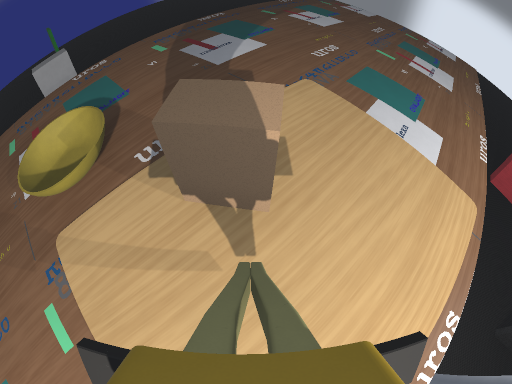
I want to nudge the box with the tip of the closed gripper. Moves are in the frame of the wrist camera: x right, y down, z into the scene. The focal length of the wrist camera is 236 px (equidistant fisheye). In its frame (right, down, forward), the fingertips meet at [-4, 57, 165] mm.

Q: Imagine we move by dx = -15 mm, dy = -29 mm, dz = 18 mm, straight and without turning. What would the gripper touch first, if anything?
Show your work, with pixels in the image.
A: Path of the gripper's tip: [250, 270] to [232, 228]
Height above the table: 21 mm to 21 mm
Nothing is in the way.
Answer: Nothing
